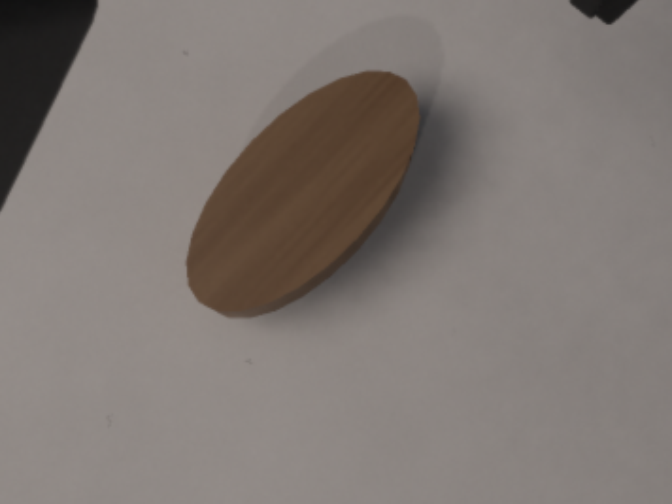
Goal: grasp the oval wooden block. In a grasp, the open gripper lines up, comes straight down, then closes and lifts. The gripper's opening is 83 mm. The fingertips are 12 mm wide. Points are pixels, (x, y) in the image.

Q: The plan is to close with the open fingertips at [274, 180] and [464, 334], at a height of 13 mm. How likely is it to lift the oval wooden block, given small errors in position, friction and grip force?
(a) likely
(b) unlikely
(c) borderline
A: b
